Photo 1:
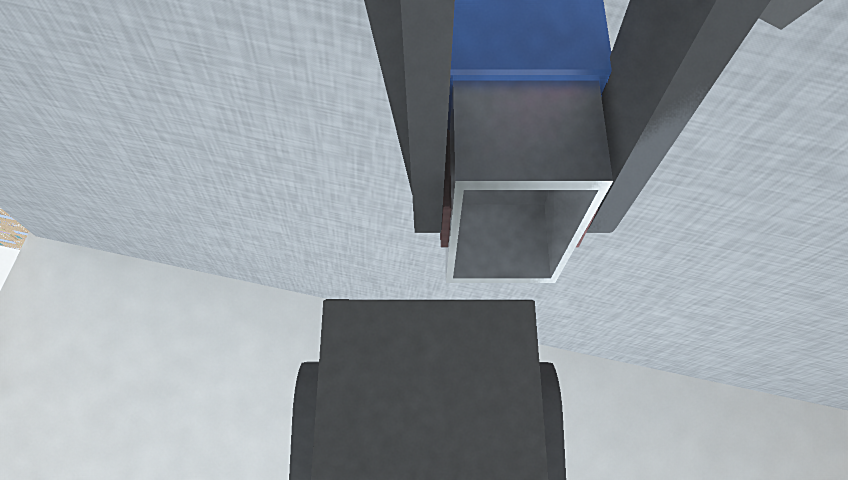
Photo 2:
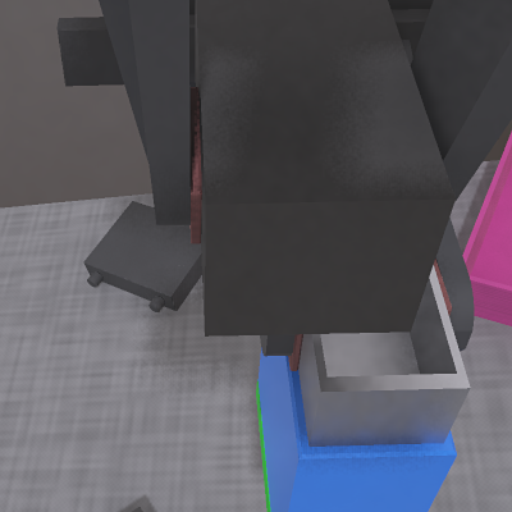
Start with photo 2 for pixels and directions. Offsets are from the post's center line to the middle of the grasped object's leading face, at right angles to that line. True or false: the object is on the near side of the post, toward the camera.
True
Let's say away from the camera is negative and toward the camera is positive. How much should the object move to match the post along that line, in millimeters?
-4.3 mm
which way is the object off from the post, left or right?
left
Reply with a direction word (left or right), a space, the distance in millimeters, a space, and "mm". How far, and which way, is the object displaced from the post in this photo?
left 15.2 mm
